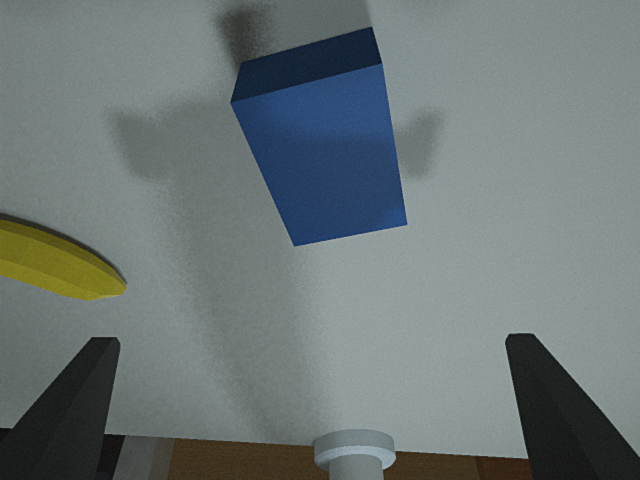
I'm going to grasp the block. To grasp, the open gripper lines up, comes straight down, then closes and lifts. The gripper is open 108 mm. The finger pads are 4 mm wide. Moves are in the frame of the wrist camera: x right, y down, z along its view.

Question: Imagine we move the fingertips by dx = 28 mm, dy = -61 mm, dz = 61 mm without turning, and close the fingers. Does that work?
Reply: Yes.
